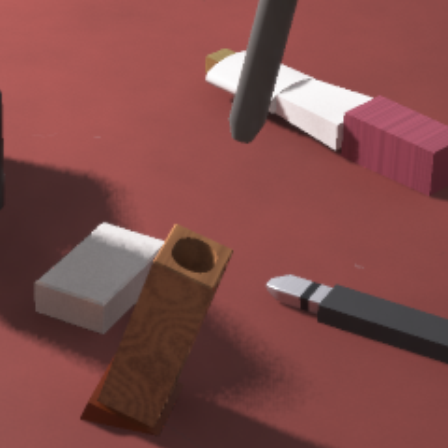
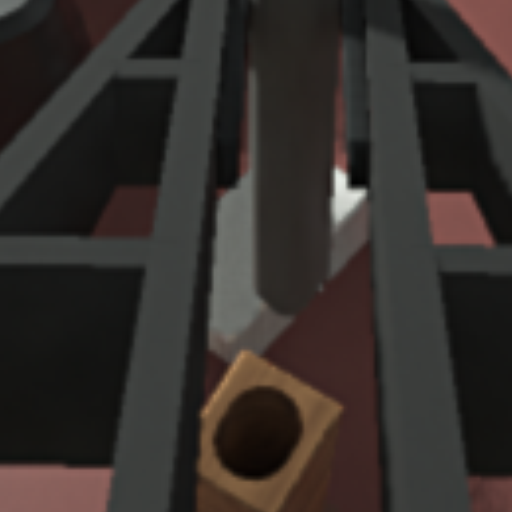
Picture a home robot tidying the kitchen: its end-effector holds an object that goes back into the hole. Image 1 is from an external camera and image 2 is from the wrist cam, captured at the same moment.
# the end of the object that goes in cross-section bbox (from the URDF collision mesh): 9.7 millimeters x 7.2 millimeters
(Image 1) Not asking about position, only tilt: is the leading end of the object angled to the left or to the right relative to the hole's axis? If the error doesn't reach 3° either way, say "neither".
Right
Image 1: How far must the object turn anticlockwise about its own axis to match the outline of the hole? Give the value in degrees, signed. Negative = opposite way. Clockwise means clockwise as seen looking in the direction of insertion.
1.4
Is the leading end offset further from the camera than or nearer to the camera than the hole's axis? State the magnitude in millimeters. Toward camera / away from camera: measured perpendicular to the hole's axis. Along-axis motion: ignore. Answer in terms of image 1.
Further, 6.0 mm
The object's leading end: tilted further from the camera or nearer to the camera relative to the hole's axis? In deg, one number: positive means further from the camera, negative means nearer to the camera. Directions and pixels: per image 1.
-10.2
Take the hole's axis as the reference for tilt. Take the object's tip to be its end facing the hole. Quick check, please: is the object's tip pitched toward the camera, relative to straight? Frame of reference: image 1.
Yes
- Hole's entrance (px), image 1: (194, 255)
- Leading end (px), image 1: (242, 137)
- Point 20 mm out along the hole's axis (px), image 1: (224, 181)
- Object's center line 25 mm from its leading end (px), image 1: (272, 25)
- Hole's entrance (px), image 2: (258, 432)
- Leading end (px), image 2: (291, 295)
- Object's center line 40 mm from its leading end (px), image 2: (294, 38)
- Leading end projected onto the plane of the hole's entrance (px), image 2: (280, 389)
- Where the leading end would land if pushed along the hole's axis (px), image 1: (200, 239)
